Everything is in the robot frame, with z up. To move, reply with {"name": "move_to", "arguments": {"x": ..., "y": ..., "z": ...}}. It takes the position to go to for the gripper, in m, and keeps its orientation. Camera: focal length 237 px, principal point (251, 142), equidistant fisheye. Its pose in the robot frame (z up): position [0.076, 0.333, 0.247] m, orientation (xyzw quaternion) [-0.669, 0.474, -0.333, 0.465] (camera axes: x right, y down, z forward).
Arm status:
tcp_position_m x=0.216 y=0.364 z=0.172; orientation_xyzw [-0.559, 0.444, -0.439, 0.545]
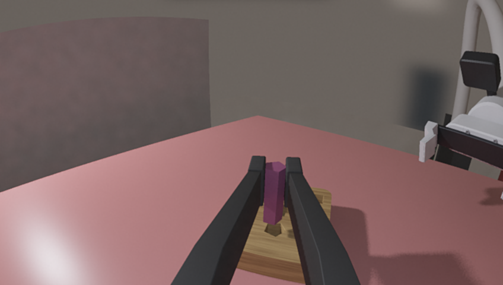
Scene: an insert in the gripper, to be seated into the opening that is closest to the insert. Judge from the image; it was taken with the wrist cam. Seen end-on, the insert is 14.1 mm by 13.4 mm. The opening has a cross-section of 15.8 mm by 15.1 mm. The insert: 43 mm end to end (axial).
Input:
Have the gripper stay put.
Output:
{"name": "move_to", "arguments": {"x": 0.216, "y": 0.364, "z": 0.172}}
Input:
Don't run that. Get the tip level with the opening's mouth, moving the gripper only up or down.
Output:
{"name": "move_to", "arguments": {"x": 0.216, "y": 0.364, "z": 0.161}}
